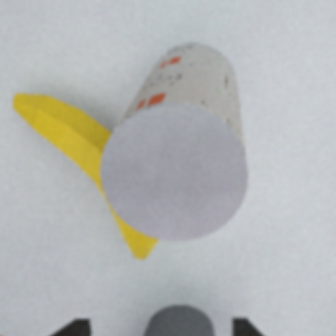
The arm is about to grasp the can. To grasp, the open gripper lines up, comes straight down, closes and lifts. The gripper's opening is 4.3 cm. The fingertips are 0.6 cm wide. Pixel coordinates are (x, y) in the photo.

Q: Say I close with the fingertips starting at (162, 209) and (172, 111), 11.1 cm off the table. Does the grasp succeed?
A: No
